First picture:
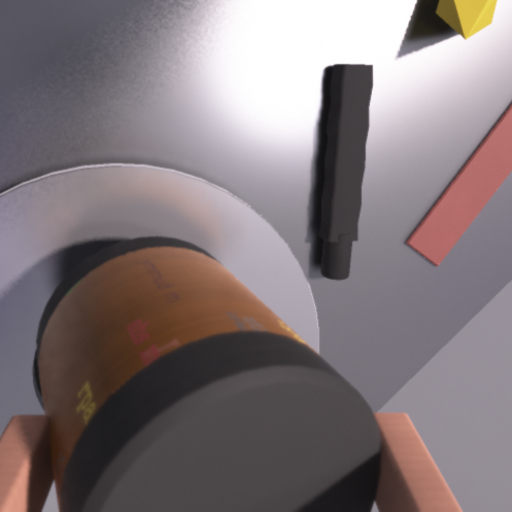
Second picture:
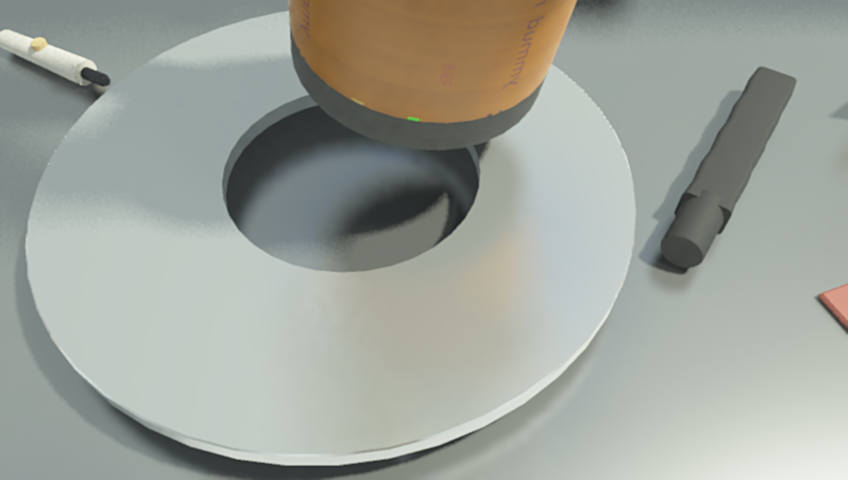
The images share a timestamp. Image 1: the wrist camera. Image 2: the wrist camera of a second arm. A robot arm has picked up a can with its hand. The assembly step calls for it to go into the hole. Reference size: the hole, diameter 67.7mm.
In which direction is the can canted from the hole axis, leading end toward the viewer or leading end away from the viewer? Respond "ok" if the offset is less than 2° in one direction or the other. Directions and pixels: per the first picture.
Toward
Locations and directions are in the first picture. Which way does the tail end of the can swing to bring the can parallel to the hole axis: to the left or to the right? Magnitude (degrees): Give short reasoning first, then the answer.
Leading end at [143, 330]
50 mm back along its center line: [198, 432]
If it were straight, that would be at [161, 434]
The difference has a component of 37.7 px to the right
At about 4.39 px/mm, that's 37.7 / 4.39 = 8.6 mm
Its tail end leans asin(8.6 / 50) = 10° that way, so its leading end points to the left
Final answer: Left, 10°
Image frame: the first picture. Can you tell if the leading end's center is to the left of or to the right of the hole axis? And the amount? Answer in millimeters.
Right, 6.2 mm
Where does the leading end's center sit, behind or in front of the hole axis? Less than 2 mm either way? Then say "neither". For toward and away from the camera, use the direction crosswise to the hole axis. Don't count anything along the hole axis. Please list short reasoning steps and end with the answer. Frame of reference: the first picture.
The first picture: leading end at [143, 330], hole at [129, 368]
The second picture: leading end at [418, 56], hole at [352, 169]
Let g be the gap along the axis, d the offset away from the first picture's camera, and s the offset to the right in the first picture
s ≈ 6.2 mm
In the first picture it looks -10.7 mm out along the axis: 0.52 g + 0.85 d - 0.02 s = -10.7
In the second picture it looks 27.0 mm out along the axis: 0.71 g - 0.57 d - 0.41 s = 27.0
Solving: g = 21.2 mm, d = -25.4 mm
Final answer: In front
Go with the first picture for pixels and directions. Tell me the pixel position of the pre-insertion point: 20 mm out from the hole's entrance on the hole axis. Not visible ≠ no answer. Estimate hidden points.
[133, 400]
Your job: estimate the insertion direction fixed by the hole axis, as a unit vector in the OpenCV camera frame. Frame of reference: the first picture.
[-0.22, -0.26, 0.94]
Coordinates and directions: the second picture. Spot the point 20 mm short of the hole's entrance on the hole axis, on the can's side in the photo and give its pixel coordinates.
[346, 110]
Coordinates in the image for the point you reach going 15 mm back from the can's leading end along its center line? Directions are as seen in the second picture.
[426, 9]
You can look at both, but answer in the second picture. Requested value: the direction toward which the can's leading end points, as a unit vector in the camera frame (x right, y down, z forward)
[-0.14, 0.52, 0.84]
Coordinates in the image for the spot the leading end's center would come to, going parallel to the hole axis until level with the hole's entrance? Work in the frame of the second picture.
[418, 120]
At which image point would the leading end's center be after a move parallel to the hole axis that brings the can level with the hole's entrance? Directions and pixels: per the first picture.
[138, 302]
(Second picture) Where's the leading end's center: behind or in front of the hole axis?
Behind
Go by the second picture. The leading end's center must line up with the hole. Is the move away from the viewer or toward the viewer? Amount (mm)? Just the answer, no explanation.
Toward, 18.3 mm
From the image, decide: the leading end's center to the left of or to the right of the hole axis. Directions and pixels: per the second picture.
Right
